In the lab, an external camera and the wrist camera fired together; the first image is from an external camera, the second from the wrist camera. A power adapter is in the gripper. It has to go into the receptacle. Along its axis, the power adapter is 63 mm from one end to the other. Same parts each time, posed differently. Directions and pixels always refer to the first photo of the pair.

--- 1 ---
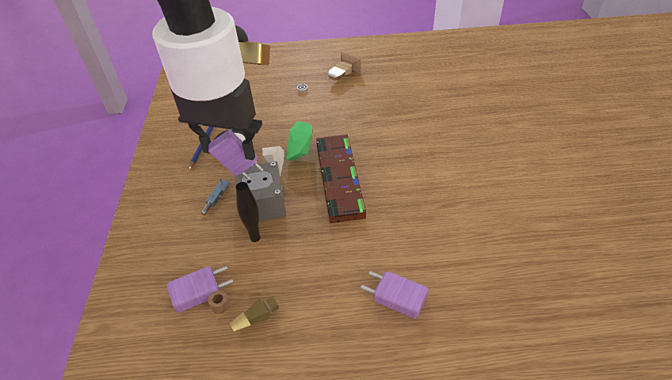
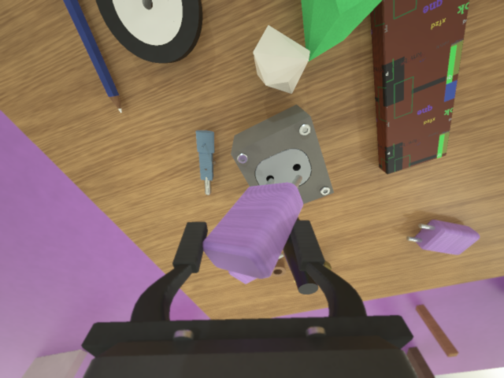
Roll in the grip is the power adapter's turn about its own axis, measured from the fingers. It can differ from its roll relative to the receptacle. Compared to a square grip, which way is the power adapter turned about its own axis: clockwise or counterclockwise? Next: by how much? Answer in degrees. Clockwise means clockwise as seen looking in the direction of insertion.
counterclockwise, 28°

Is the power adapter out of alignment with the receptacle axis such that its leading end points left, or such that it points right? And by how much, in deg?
right, 29°

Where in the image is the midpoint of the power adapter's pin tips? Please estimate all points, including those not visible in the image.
[255, 174]

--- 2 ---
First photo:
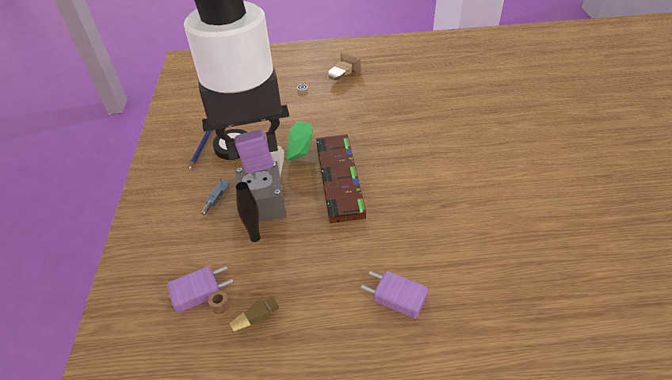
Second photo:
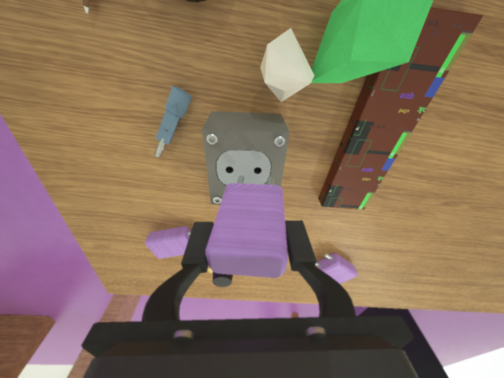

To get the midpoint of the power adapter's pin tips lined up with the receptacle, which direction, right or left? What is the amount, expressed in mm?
left, 8.1 mm

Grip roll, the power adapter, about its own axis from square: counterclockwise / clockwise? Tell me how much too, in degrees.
0°

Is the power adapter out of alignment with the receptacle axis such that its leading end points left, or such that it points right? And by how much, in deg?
right, 6°

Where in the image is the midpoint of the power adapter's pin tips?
[263, 176]

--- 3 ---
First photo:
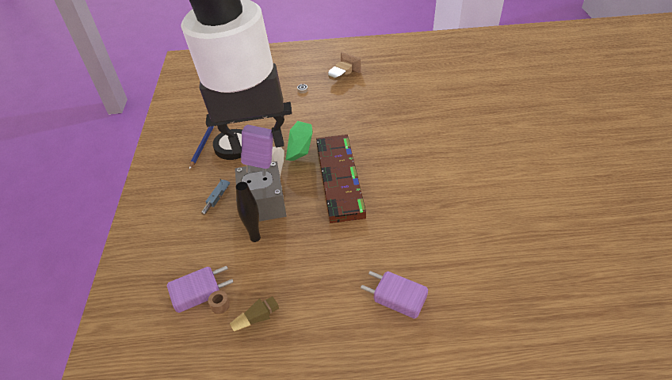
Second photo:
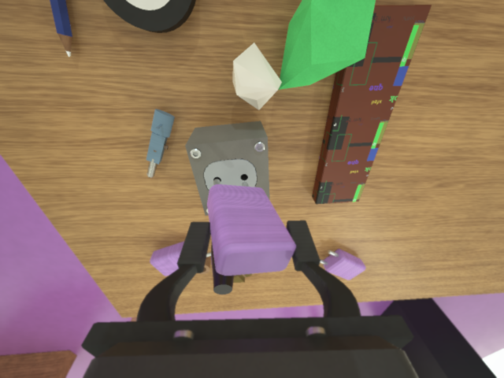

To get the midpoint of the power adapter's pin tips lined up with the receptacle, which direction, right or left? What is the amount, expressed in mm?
left, 0.6 mm

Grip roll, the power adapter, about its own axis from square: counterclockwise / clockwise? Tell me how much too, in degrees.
clockwise, 15°

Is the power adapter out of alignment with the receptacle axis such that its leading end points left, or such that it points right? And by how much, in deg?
left, 11°

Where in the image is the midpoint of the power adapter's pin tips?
[256, 173]

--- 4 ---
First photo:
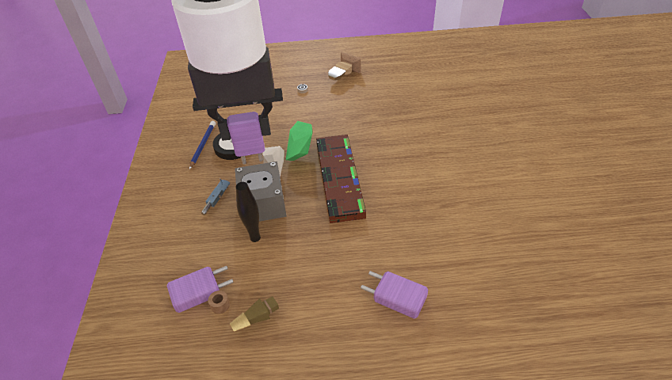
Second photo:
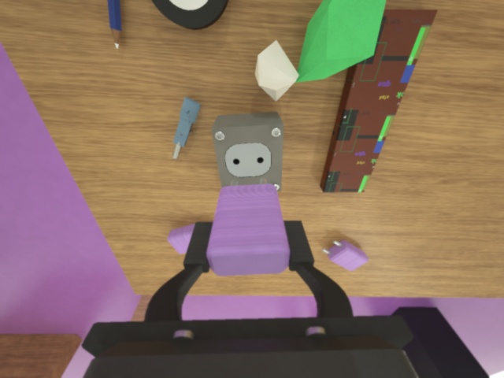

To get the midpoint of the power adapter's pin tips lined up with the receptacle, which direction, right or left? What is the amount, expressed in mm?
left, 0.1 mm

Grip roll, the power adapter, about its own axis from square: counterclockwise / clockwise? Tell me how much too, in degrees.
counterclockwise, 3°

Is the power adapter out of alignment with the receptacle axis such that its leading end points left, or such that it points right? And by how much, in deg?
0°

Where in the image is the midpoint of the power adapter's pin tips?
[252, 161]

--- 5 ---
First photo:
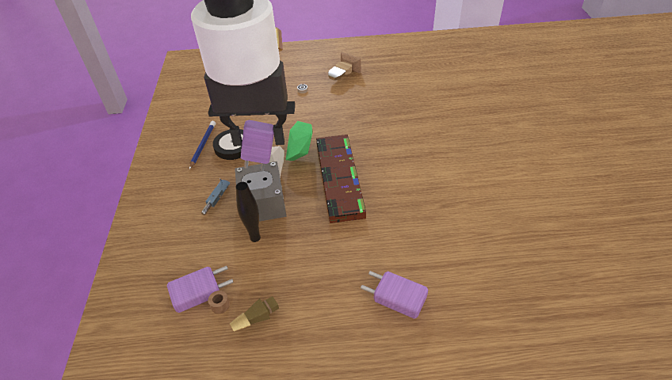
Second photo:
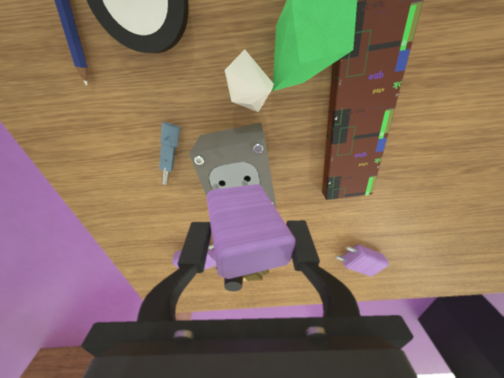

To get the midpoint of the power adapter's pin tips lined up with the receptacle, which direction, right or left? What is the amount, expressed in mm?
right, 0.4 mm

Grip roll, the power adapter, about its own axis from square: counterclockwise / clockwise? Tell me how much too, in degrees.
clockwise, 1°

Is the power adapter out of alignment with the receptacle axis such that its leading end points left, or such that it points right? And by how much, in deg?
left, 15°

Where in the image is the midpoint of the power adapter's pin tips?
[254, 168]

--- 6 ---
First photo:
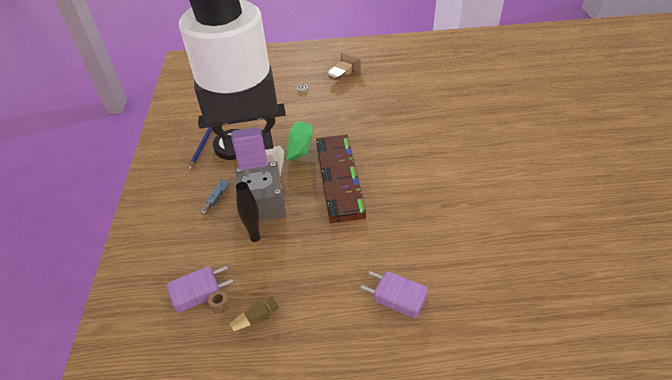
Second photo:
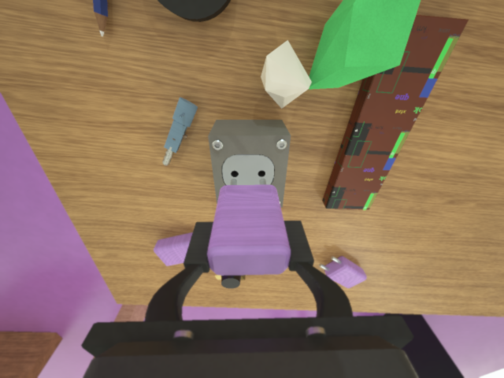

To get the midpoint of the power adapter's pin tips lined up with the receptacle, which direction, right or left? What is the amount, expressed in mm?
0.0 mm

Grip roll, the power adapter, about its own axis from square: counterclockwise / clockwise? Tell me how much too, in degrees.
0°

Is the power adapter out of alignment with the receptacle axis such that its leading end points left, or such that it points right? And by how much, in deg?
0°

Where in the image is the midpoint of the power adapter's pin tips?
[255, 174]
